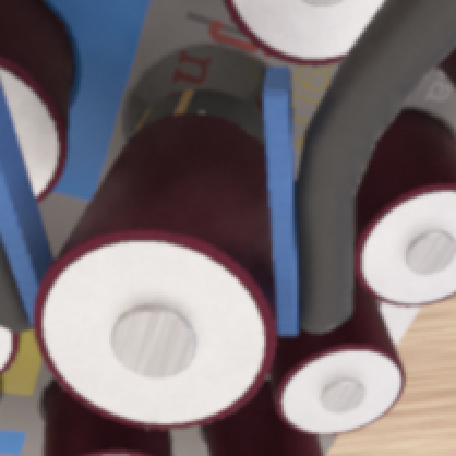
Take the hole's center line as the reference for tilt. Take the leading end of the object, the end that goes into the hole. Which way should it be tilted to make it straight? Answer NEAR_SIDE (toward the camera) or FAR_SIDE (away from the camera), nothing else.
NEAR_SIDE

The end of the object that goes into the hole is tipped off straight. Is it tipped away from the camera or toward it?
away

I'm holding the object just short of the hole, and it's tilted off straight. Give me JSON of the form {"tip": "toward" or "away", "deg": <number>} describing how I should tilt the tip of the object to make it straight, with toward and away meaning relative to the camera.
{"tip": "toward", "deg": 12.4}

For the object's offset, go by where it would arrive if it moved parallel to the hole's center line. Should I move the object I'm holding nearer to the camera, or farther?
I should move it nearer.

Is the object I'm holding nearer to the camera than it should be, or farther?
It's farther than it should be.

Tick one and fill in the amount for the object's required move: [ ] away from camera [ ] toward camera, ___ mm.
Toward camera, 2.4 mm

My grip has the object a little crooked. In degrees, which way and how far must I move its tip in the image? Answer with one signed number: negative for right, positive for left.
10.4°

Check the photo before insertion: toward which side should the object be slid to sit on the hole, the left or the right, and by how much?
The right, 1.7 mm
